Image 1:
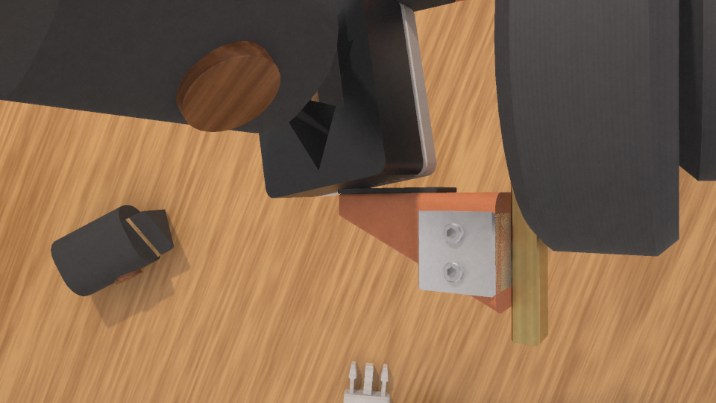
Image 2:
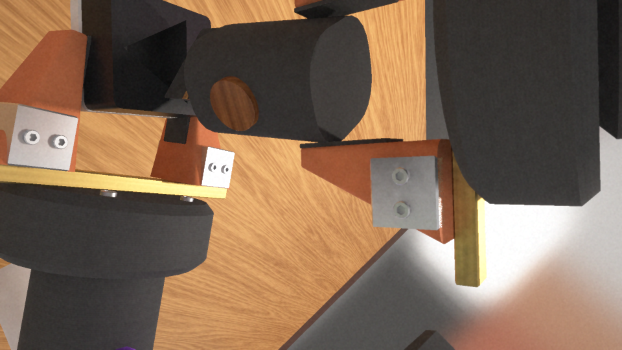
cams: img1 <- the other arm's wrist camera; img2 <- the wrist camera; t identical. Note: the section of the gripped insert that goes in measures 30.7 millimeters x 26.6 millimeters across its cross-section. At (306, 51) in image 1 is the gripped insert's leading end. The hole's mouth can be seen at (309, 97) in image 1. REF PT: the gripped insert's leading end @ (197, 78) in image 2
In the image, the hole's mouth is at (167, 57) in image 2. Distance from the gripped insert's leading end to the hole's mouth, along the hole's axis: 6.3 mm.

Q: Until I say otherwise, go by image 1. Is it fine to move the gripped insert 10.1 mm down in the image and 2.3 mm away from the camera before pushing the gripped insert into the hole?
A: Not yet. Tilt the gripped insert's tail end 2° down in the image and 5° away from the camera, pivoting on its tip. Turn it 29° clockwise, as seen from its tail end. Then make that move, and guide it straight in.
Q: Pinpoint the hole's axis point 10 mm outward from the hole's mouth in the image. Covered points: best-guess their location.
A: (278, 91)
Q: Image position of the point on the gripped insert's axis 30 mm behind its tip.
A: (196, 11)
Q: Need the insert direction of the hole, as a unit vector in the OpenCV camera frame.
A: [0.62, -0.03, 0.78]
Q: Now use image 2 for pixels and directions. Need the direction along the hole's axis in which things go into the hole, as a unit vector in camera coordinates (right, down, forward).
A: [-0.86, -0.03, 0.51]
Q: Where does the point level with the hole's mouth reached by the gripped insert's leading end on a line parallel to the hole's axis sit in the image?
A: (185, 79)
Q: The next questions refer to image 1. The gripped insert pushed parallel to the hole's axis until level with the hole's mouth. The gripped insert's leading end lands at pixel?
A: (324, 56)
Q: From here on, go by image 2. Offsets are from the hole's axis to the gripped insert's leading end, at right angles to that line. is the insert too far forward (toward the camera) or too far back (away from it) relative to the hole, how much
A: too far back, 6.1 mm
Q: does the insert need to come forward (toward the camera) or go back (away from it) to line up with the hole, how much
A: forward, 6.1 mm
